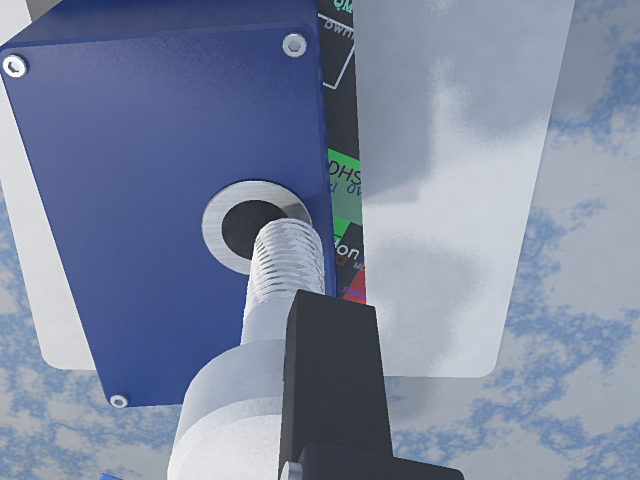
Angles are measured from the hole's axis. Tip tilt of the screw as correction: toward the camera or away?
As correction, the tip should be tilted 5° toward the camera.
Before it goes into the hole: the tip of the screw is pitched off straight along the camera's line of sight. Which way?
Away from the lens
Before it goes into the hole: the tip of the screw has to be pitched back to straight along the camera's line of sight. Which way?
Toward the lens
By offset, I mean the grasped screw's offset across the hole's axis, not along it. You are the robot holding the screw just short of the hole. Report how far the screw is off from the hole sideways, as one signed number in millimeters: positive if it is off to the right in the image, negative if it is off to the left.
+9.6 mm
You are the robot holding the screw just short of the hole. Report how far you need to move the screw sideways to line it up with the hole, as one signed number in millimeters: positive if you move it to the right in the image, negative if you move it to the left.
-9.6 mm
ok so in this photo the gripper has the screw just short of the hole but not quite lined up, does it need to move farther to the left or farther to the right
farther to the left
